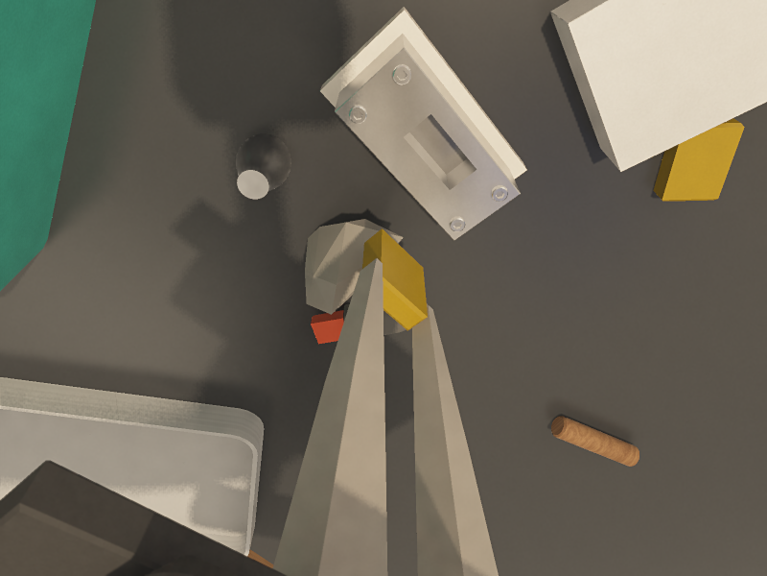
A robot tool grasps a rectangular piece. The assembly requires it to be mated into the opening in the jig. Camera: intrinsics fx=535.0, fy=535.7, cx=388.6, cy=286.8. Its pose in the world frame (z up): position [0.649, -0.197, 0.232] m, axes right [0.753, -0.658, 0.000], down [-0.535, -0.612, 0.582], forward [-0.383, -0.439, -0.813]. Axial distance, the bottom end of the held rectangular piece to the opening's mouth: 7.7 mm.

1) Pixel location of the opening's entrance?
(440, 153)

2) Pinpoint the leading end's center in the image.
(394, 253)

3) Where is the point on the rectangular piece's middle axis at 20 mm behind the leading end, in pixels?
(394, 285)

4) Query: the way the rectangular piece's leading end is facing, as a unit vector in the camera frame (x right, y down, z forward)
[0.00, -0.58, 0.81]

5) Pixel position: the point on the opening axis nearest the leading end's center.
(442, 162)

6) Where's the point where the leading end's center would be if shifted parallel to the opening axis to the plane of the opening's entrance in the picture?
(393, 242)

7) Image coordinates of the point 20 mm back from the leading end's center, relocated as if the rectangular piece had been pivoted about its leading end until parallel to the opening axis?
(394, 285)

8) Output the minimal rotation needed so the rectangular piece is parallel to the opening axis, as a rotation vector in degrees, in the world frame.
[0, 0, 0]

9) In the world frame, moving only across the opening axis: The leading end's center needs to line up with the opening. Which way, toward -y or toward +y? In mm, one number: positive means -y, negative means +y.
-16.1

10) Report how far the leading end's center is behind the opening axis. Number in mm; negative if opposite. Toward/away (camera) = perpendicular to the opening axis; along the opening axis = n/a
33.2

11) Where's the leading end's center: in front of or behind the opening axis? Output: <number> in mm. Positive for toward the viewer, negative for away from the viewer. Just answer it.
-33.2

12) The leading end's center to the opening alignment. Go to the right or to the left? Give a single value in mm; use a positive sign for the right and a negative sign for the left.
19.6

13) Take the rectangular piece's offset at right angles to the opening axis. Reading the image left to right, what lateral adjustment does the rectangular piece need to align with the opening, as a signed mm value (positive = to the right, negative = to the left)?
+19.6 mm

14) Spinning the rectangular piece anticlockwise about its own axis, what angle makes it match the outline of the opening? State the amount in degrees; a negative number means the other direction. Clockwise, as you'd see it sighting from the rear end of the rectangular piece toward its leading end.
-1

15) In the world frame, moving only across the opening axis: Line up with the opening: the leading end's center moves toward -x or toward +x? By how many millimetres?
35.0 mm +x

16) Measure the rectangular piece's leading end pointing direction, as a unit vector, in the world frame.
[0.00, 0.00, -1.00]

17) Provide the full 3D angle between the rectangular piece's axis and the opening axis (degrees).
0
